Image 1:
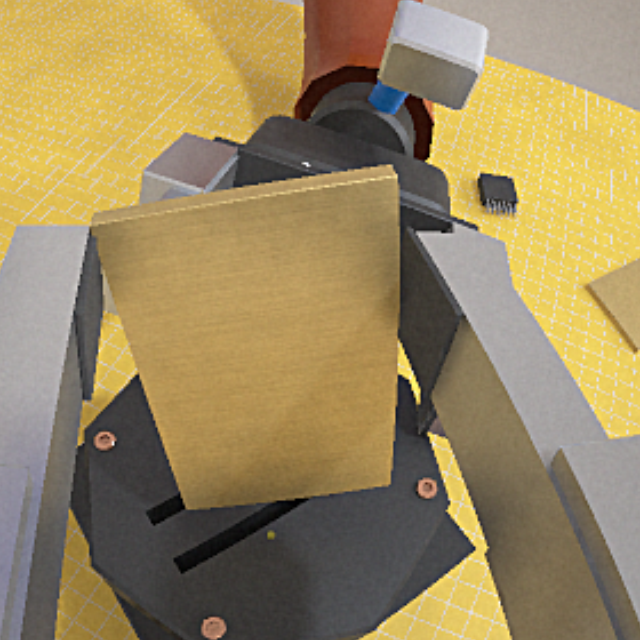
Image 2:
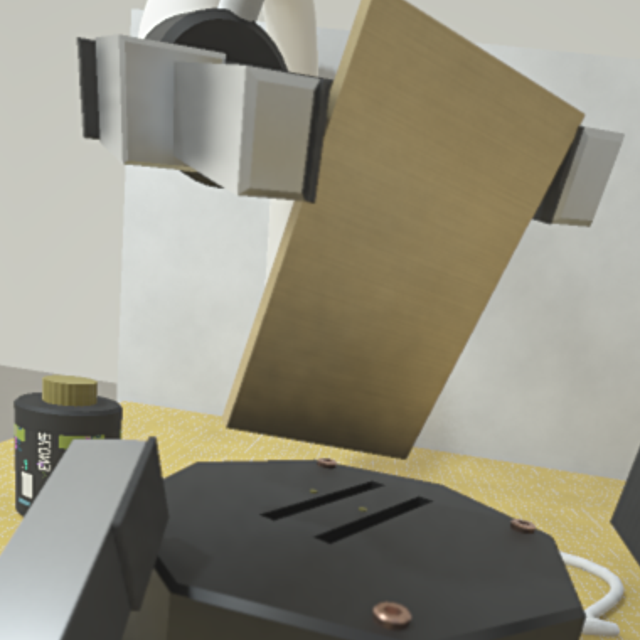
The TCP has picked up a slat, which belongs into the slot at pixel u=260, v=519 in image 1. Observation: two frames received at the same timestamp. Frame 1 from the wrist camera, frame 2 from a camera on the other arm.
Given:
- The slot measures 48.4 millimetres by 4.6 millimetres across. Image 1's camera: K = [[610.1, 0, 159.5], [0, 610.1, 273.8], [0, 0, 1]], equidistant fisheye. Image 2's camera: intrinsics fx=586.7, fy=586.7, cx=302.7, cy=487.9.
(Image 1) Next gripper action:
Swing the slat's tail end 11 deg right and 13 deg closer to the camera, pivoting on its leading end. Twist it 29 deg counterclockwise, as seen from its tail end. Move the slat 5.2 mm left and 3.2 mm closer to the camera. Then guide it straight in.
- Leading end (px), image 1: (287, 492)
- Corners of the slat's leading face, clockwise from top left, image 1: (187, 496), (386, 471), (390, 485), (186, 510)
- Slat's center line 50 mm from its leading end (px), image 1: (264, 333)
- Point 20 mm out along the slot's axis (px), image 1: (264, 494)
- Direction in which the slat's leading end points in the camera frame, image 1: [0.22, 0.81, 0.54]
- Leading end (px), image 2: (320, 441)
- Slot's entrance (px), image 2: (329, 498)
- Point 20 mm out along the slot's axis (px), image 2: (342, 419)
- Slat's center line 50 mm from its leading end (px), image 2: (414, 222)
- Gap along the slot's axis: 14.8 mm
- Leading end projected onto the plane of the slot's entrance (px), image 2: (311, 500)
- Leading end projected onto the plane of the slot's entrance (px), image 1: (282, 511)

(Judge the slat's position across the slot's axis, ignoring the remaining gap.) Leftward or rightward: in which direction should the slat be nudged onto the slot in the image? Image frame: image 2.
Rightward

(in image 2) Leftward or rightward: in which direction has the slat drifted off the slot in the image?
Leftward
